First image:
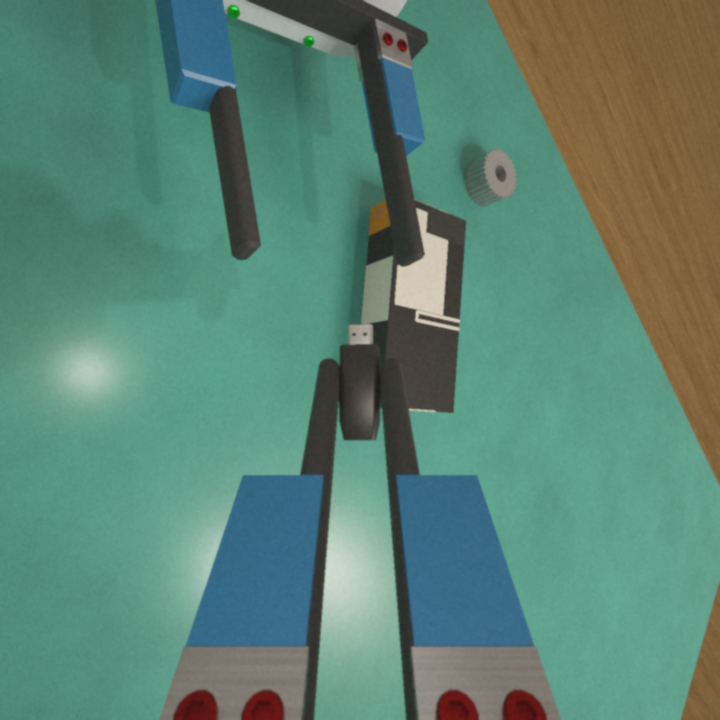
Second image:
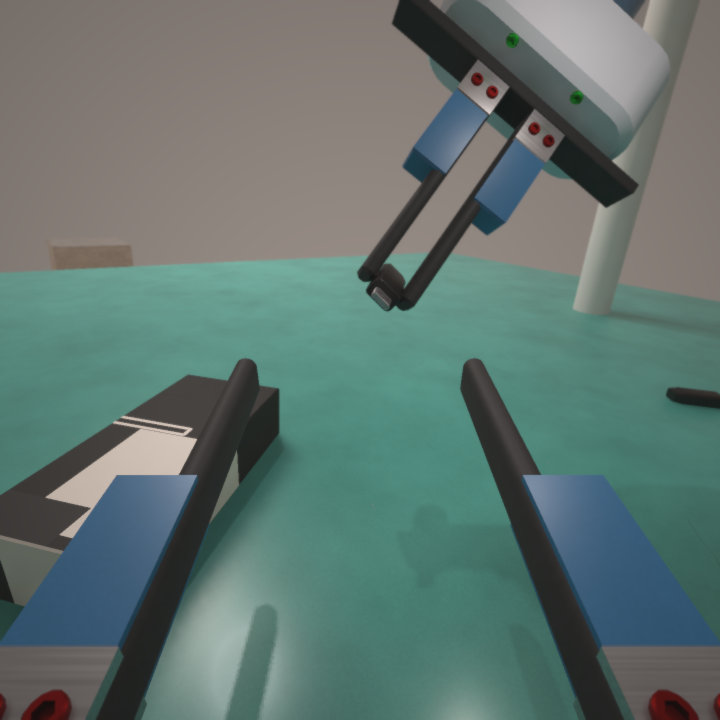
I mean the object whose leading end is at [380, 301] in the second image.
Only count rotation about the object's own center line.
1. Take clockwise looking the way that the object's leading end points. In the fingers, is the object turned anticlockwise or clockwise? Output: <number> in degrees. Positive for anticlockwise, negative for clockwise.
7.6
